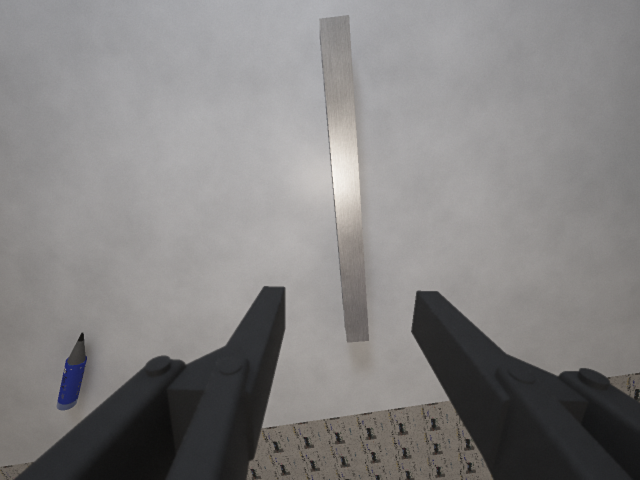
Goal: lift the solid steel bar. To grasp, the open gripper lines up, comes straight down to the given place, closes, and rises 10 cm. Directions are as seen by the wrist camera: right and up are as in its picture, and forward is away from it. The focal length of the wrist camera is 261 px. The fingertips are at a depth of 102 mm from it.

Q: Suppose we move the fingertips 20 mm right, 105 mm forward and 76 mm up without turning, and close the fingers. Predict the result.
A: It's held firmly, and lifts cleanly.

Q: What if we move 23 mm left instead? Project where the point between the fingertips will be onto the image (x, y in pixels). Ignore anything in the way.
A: [289, 310]

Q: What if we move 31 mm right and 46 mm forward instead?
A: [395, 288]

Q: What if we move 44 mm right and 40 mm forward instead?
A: [421, 290]

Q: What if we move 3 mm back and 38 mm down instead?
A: [350, 413]
